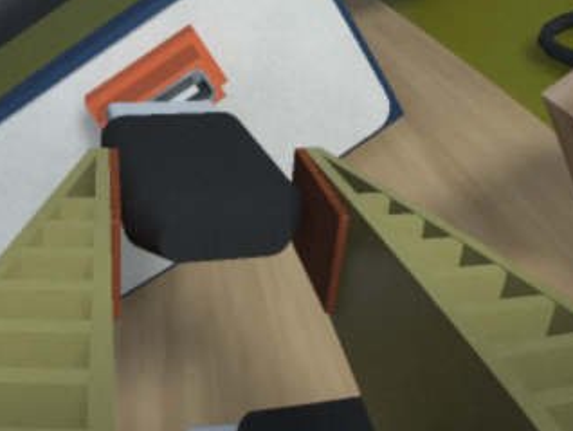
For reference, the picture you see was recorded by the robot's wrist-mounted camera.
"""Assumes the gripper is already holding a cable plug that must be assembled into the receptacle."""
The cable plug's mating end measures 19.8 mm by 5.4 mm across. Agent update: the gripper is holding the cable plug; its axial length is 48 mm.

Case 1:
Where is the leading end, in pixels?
(160, 115)
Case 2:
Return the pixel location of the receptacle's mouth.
(163, 111)
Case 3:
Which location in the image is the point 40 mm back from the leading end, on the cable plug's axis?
(212, 211)
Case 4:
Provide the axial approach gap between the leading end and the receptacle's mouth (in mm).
7 mm
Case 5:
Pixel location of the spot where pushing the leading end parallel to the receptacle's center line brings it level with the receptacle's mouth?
(156, 103)
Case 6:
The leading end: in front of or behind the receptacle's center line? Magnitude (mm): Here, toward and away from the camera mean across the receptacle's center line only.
In front, 2 mm
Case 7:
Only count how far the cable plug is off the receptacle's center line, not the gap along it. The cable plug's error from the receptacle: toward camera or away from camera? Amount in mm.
Toward camera, 2 mm.
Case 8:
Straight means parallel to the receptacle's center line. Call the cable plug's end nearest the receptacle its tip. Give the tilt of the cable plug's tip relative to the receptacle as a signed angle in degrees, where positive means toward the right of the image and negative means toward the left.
-4°
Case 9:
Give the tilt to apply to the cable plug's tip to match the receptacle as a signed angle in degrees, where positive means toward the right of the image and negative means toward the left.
+4°
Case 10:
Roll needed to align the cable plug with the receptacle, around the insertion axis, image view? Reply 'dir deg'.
ccw 35
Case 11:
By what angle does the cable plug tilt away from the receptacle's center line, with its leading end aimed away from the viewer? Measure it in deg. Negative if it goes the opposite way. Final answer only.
-1
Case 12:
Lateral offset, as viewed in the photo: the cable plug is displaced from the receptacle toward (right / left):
Left
